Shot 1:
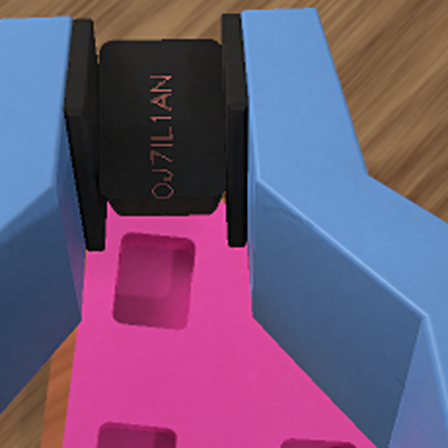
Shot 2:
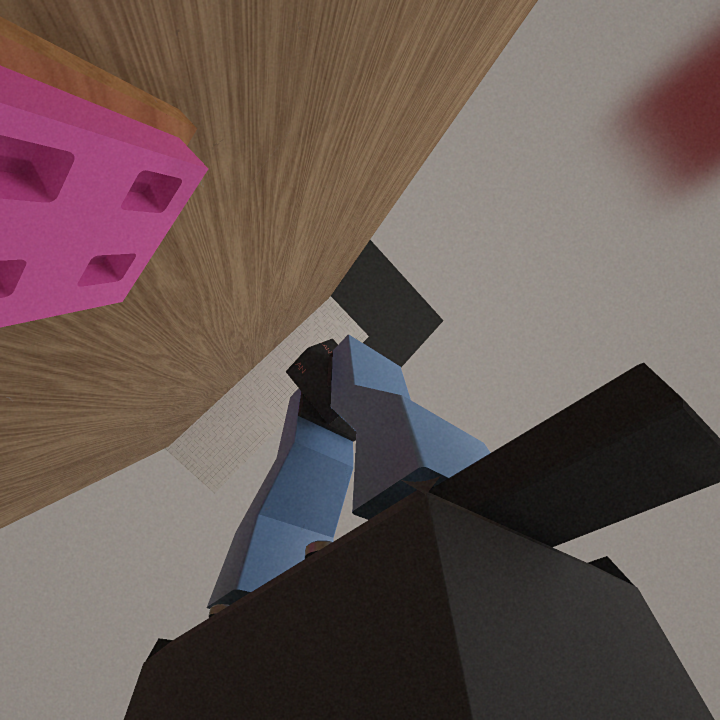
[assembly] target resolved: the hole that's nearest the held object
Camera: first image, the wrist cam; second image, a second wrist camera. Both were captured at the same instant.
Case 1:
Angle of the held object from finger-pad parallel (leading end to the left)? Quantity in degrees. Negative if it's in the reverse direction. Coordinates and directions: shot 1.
2

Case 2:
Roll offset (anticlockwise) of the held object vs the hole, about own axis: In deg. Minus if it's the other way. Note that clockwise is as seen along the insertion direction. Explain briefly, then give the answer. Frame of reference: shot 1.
Across its leading end, its midline runs from (112, 149) to (216, 147)
Matched to the hole, that would run from (112, 143) to (216, 154)
So it's rolled about 7° anticlockwise
Answer: 7

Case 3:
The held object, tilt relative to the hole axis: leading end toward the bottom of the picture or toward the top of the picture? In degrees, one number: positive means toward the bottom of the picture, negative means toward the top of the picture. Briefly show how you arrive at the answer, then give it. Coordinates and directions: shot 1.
Leading end at (164, 148)
20 mm back along its center line: (161, 119)
If it were straight, that would be at (170, 77)
The difference has a component of 40.6 px toward the bottom of the picture
At about 8.85 px/mm, that's 40.6 / 8.85 = 4.6 mm
Its back end leans asin(4.6 / 20) = 13° that way, so its leading end points toward the top of the picture
Answer: -13

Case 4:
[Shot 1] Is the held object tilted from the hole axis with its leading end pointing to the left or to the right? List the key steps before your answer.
Leading end at (164, 148)
20 mm back along its center line: (161, 119)
If it were straight, that would be at (170, 77)
The difference has a component of 7.4 px to the left
At about 9.74 px/mm, that's 7.4 / 9.74 = 0.8 mm
Its back end leans asin(0.8 / 20) = 2° that way, so its leading end points to the right
Answer: right

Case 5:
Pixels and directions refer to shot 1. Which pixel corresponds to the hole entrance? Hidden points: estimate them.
(154, 280)

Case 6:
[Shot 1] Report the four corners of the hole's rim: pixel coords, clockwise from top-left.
(122, 231), (196, 239), (188, 331), (110, 322)

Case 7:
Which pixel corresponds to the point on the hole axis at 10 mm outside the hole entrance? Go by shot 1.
(155, 266)

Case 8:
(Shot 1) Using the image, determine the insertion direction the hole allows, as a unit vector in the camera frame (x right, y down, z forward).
[-0.06, 0.48, 0.88]

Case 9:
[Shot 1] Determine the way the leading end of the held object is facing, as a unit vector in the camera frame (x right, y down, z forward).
[-0.02, 0.26, 0.96]

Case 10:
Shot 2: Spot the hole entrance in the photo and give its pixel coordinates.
(153, 193)

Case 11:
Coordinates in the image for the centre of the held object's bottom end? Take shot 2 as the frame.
(310, 354)

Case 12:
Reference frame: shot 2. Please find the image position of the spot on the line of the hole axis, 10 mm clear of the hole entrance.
(178, 218)

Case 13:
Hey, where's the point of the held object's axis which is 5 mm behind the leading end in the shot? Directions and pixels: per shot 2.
(319, 366)

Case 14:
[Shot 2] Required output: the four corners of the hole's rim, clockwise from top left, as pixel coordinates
(141, 168), (184, 179), (162, 213), (118, 209)

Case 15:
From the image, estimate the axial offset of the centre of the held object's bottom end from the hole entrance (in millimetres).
67.4 mm

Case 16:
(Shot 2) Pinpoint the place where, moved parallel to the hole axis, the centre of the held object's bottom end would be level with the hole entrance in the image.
(151, 193)

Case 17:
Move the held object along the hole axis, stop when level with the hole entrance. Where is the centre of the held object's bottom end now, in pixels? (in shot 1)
(154, 284)

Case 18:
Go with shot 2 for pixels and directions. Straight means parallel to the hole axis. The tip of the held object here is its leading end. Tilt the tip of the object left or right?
Left
